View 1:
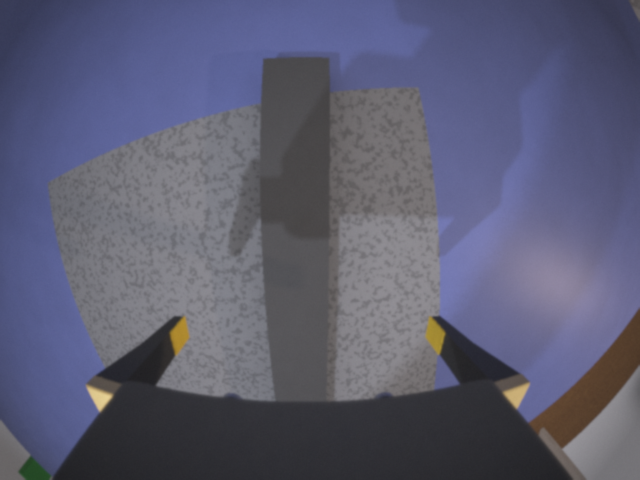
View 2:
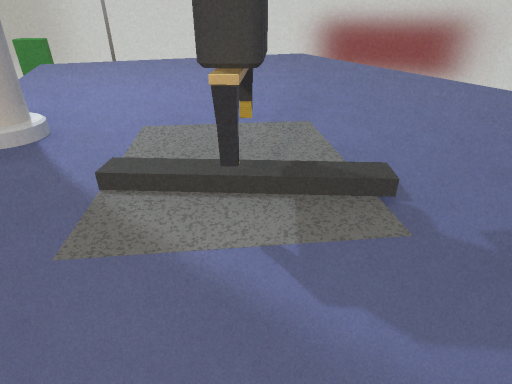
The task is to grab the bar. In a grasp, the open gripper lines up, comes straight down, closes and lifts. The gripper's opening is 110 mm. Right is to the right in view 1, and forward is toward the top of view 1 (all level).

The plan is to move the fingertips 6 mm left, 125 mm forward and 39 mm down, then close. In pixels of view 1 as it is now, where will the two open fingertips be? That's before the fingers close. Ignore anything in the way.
[197, 78] and [395, 77]

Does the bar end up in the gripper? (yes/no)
yes
